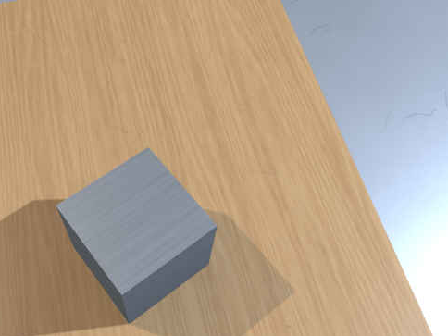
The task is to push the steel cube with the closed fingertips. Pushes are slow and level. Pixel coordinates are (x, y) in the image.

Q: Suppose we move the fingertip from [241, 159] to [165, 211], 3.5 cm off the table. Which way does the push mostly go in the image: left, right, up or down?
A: left

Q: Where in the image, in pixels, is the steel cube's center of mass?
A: [138, 237]

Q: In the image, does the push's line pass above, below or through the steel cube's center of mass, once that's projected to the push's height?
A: Through it

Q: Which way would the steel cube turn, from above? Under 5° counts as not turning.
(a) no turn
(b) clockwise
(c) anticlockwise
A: a
